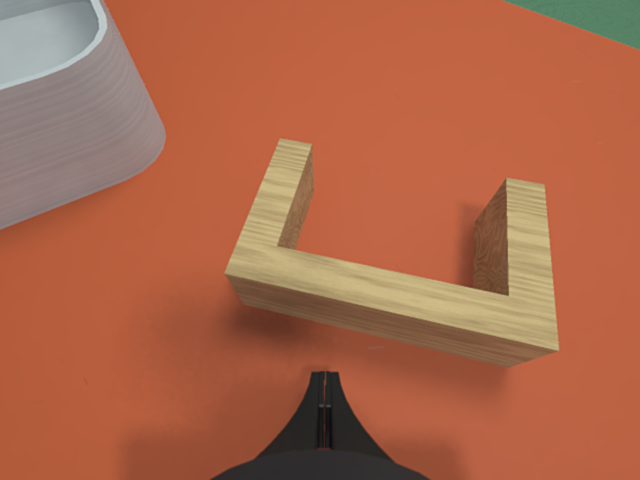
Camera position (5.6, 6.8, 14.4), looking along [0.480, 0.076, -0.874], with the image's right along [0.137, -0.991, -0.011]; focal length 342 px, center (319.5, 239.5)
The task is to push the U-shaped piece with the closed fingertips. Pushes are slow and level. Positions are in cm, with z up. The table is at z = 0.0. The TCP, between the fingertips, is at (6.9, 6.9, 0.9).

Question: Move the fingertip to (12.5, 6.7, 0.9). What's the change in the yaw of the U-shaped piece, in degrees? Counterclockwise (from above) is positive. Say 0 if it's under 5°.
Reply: -24

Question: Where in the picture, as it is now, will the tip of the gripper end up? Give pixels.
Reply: (345, 253)

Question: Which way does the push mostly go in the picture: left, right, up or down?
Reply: up

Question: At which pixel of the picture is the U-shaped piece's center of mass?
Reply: (384, 267)
